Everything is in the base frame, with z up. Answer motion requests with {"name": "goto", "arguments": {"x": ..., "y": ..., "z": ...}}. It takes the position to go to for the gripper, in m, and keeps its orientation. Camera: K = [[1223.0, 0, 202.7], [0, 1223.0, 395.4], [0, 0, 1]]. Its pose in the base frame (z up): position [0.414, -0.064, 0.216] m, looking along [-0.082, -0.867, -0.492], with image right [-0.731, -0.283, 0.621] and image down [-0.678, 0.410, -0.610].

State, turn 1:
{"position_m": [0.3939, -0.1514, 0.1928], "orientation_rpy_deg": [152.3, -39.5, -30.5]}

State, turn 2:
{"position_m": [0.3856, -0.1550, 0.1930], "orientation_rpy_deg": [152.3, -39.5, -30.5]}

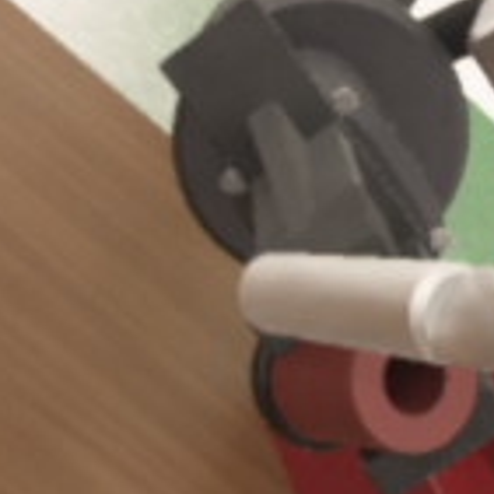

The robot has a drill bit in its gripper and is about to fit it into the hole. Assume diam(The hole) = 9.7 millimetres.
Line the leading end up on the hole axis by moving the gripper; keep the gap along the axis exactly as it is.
{"name": "goto", "arguments": {"x": 0.3636, "y": -0.1645, "z": 0.1945}}

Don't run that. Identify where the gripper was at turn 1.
[0.3939, -0.1514, 0.1928]
